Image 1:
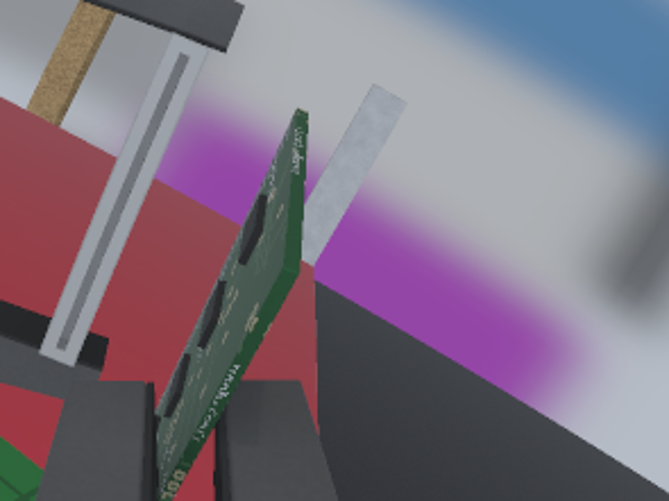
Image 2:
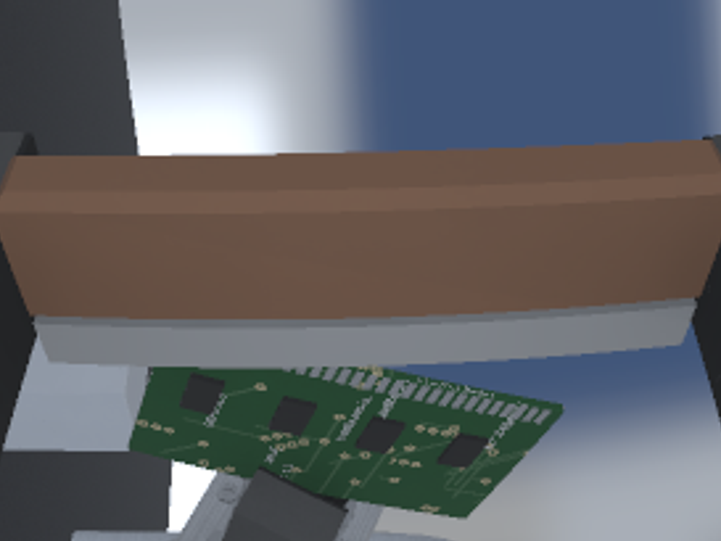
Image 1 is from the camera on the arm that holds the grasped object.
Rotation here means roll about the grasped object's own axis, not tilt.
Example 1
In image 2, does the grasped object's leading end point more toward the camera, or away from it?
Toward

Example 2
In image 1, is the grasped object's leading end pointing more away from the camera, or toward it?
Away

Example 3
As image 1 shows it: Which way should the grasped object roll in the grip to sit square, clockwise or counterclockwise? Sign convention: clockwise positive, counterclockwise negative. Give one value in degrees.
-19

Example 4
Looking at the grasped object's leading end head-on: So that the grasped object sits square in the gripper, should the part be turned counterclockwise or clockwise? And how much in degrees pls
19 deg clockwise

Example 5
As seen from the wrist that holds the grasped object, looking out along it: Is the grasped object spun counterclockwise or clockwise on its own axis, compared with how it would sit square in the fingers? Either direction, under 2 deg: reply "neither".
Clockwise

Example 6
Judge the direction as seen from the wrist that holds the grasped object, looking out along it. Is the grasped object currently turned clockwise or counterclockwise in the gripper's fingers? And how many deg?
19 deg clockwise
